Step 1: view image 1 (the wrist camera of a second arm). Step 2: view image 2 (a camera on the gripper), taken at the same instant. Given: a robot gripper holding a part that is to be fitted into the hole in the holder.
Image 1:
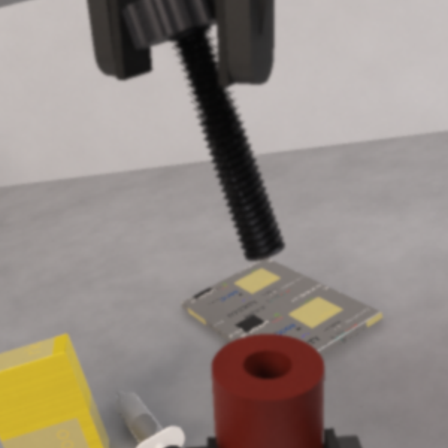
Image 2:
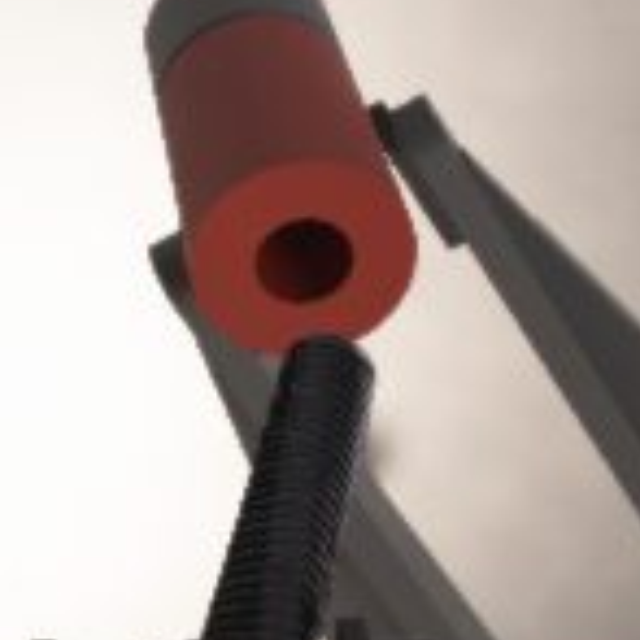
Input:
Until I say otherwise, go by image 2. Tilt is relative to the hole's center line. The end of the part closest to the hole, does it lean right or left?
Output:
It leans right.

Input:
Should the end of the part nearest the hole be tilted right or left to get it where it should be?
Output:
left

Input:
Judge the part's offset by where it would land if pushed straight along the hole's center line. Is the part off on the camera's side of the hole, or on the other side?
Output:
the camera's side
